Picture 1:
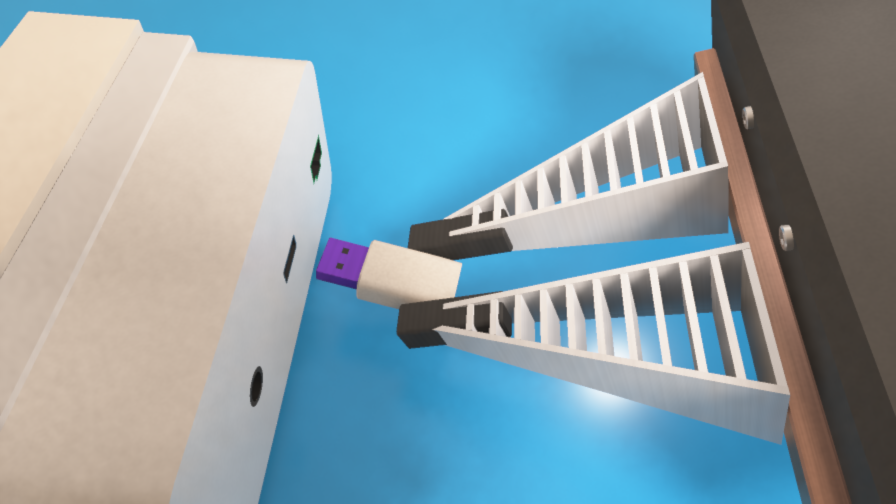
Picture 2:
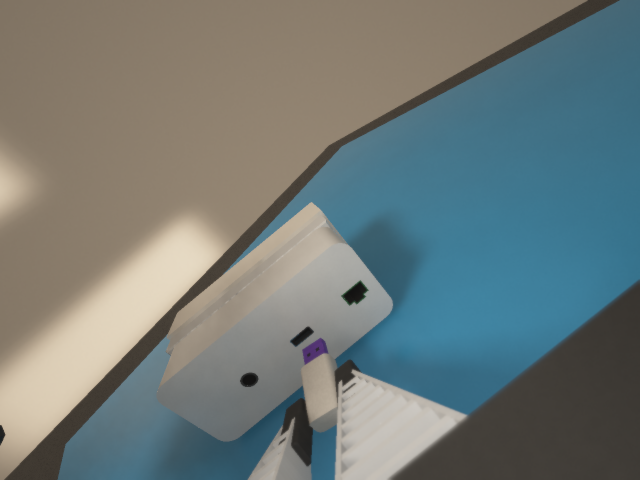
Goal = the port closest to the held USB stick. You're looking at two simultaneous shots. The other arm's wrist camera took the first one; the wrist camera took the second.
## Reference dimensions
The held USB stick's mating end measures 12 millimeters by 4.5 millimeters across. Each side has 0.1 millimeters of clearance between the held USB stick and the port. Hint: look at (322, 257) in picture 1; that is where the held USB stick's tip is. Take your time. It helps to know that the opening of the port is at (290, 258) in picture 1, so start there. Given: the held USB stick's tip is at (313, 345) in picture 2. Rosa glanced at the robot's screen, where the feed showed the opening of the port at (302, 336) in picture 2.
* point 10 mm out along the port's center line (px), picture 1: (326, 261)
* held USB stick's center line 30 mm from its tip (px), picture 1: (426, 284)
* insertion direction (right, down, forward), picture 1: [-1.00, -0.08, 0.01]
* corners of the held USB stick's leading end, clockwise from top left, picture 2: (301, 349), (320, 337), (325, 341), (306, 353)
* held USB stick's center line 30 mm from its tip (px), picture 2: (325, 400)
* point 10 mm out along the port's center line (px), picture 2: (305, 348)
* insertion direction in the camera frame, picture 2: [-0.23, -0.29, 0.93]
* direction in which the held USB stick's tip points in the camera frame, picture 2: [-0.19, -0.45, 0.87]
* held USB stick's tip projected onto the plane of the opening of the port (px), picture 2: (310, 336)
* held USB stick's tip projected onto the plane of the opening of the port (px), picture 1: (294, 255)
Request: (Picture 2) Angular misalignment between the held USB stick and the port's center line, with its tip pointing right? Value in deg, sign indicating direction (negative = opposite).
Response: 4.3
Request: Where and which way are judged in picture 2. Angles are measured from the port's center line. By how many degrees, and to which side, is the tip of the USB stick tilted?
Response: 4.3° to the right
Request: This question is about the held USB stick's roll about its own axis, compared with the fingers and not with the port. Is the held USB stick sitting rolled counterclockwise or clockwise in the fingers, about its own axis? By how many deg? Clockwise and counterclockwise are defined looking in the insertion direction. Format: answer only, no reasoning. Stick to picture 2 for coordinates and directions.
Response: counterclockwise, 0.4 deg
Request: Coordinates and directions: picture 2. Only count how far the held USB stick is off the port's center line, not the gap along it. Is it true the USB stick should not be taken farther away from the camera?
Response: Yes
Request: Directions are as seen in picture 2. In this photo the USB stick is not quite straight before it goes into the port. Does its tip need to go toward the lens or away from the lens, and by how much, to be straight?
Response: Away from the lens, 9.0°
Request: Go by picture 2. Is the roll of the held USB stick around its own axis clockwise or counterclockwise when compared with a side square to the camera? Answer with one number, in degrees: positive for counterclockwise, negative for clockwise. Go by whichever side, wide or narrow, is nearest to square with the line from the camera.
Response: 26.1
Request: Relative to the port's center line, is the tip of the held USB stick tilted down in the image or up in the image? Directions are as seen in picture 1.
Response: up
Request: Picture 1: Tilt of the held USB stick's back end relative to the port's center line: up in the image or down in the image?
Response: down
